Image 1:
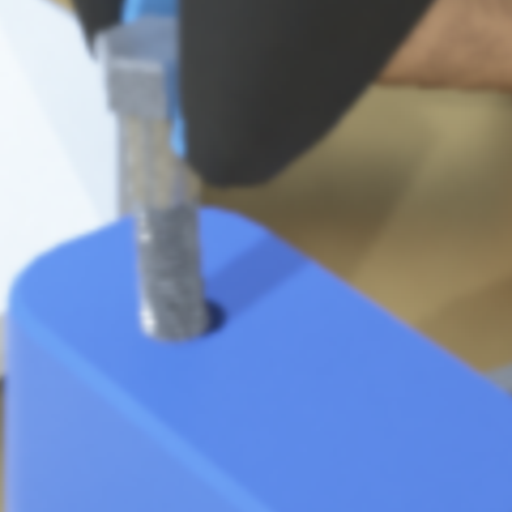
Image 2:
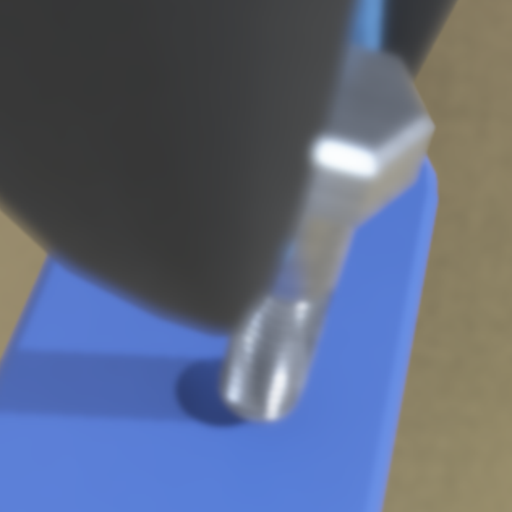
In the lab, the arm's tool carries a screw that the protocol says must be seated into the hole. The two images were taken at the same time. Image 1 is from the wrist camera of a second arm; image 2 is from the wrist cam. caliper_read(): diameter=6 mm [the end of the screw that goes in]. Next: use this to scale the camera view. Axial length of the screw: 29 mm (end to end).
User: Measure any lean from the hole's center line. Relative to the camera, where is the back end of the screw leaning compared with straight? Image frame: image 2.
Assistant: Toward the camera
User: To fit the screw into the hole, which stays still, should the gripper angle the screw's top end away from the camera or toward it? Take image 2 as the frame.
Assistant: Angle the top end 4 degrees away from the camera.
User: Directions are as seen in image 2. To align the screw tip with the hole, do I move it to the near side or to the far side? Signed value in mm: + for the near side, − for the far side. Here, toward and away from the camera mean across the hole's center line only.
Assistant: 0.5
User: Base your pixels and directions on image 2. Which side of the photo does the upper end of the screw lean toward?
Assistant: The right.
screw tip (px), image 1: (174, 326)
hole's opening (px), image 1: (192, 316)
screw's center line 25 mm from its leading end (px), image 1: (156, 78)
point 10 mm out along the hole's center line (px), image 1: (196, 222)
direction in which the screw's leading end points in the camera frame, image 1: [0.09, 0.91, 0.39]
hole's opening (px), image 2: (220, 391)
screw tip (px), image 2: (259, 389)
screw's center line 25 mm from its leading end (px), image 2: (327, 142)
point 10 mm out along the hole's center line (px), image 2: (233, 297)
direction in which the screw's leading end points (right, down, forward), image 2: [-0.17, 0.55, 0.82]
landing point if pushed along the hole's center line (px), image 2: (258, 392)
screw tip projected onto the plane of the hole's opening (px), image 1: (174, 330)
